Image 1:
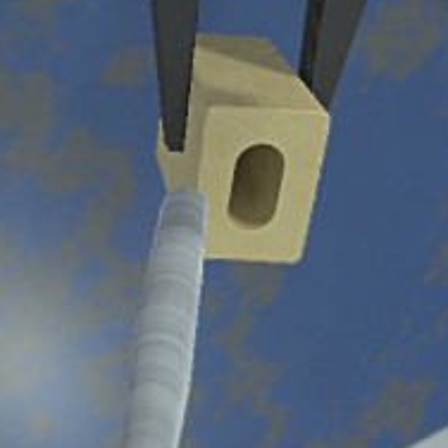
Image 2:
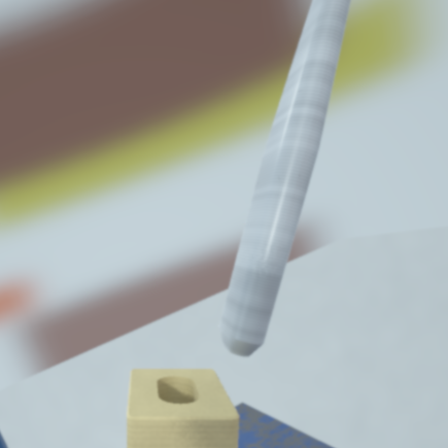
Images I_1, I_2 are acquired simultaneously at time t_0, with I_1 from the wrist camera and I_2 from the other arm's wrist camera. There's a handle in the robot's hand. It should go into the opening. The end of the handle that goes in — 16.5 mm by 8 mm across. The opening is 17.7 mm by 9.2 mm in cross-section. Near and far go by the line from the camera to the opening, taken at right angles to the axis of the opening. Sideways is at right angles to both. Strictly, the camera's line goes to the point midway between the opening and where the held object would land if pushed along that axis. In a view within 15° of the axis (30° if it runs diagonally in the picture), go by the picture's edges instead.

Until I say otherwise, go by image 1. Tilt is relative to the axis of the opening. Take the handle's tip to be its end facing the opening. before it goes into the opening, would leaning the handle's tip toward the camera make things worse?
no
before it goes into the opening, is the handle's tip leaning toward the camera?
no
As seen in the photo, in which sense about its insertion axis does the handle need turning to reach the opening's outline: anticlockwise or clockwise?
clockwise
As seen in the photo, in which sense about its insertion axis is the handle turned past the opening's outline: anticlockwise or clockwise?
anticlockwise
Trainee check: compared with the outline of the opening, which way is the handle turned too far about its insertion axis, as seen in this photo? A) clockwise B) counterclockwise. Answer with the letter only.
B
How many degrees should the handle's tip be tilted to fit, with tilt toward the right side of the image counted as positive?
-11°
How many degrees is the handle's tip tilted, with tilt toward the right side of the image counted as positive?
11°
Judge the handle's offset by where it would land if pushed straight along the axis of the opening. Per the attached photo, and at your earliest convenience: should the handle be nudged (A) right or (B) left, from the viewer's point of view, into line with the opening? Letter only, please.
A
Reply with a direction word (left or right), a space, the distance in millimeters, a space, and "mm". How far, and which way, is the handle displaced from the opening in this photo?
left 14 mm
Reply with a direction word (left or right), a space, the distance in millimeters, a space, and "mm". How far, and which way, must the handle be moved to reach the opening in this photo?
right 14 mm
